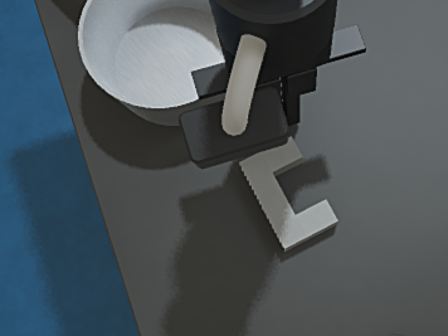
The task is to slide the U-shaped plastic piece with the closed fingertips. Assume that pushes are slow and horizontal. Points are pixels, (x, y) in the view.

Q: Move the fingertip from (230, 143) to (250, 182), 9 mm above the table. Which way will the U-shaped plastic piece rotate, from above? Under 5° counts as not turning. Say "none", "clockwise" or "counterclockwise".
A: counterclockwise
